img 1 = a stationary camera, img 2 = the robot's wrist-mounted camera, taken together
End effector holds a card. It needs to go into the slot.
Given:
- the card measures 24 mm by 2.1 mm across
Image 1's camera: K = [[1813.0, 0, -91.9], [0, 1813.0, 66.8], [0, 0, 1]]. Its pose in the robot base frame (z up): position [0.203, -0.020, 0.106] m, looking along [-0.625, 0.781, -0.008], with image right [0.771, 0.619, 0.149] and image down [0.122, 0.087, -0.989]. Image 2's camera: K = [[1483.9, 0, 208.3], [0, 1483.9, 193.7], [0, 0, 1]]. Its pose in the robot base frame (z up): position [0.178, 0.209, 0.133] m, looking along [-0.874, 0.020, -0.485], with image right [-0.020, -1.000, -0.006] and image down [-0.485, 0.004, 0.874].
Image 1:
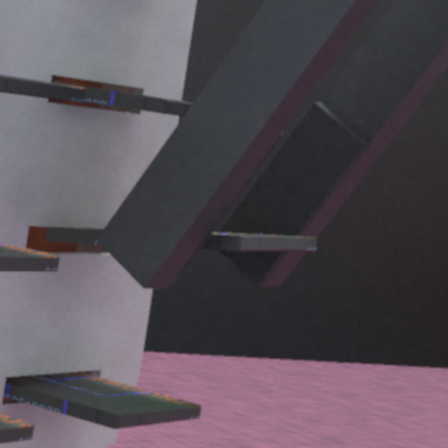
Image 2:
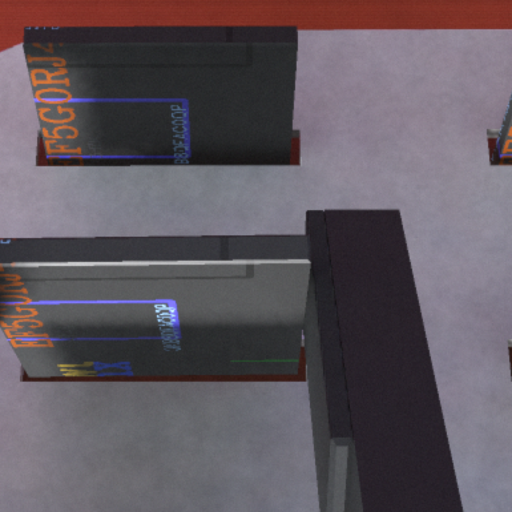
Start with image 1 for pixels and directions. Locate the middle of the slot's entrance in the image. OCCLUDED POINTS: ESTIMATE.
x=75, y=241

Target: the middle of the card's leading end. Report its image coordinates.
x=88, y=235

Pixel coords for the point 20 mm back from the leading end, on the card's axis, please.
x=205, y=240

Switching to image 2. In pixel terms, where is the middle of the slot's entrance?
x=163, y=360

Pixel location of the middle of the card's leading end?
x=163, y=364

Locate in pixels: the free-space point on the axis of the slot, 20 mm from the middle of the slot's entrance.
x=153, y=262

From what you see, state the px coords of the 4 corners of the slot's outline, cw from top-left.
x=22, y=339, x=305, y=339, x=307, y=381, x=19, y=381

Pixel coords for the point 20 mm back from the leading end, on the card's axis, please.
x=148, y=299

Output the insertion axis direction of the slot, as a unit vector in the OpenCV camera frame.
[0.01, 0.49, 0.87]

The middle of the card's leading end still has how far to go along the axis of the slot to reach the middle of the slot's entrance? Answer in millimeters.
2.2 mm

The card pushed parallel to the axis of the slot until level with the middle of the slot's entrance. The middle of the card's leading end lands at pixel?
x=164, y=373

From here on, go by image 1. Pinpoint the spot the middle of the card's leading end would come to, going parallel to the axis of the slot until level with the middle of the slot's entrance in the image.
x=76, y=232

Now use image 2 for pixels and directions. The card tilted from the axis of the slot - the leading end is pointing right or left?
Right

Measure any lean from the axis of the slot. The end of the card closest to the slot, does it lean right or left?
It leans right.

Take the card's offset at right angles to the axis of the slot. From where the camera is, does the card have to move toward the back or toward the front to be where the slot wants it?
back

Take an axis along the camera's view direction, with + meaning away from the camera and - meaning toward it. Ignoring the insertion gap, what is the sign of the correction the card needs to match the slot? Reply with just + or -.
+

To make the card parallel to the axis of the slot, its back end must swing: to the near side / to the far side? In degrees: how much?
8° to the far side

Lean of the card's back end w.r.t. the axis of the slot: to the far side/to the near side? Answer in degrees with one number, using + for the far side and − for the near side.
-8

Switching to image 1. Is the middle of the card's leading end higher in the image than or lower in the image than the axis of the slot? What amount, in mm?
1.3 mm higher

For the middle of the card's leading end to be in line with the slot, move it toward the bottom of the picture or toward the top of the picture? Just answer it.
Down
